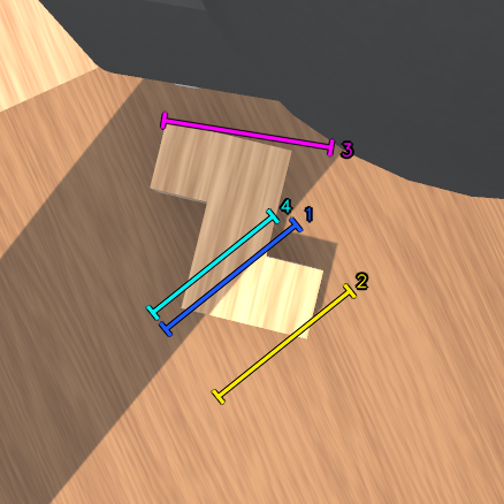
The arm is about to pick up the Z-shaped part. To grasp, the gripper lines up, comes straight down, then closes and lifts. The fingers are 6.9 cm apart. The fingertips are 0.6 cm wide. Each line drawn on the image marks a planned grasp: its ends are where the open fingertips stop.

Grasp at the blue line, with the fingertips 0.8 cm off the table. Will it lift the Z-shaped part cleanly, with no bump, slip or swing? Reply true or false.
true
